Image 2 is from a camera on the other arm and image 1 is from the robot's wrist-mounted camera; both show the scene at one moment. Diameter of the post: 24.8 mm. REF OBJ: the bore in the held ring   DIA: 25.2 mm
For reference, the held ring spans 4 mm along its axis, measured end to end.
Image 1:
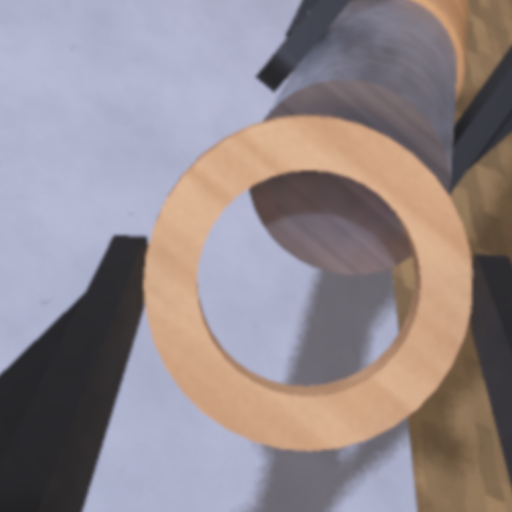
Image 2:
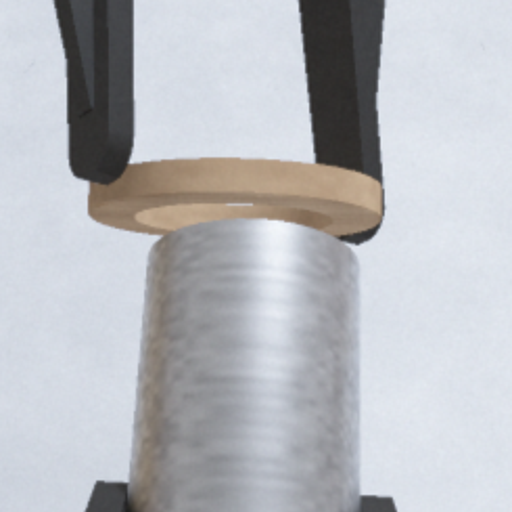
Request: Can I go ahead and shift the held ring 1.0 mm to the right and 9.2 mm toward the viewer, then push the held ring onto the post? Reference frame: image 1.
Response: No. Tilt the held ring's back end 7.9° to the left and 15.3° away from the viewer, pivoting on its leading end. Then make that move, and slide it straight on.
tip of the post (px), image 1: [347, 178]
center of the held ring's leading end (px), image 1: [306, 275]
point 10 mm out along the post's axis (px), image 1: [338, 206]
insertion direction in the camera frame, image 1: [0.17, -0.16, 0.97]
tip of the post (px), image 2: [253, 266]
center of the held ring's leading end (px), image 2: [234, 220]
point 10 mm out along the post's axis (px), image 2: [256, 189]
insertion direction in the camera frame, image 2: [-0.05, 0.87, -0.48]
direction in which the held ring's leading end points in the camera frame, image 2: [-0.02, 0.98, -0.20]
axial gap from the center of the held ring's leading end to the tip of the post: 10.1 mm
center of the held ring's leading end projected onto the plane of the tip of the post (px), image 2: [230, 294]
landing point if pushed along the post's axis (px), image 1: [317, 242]
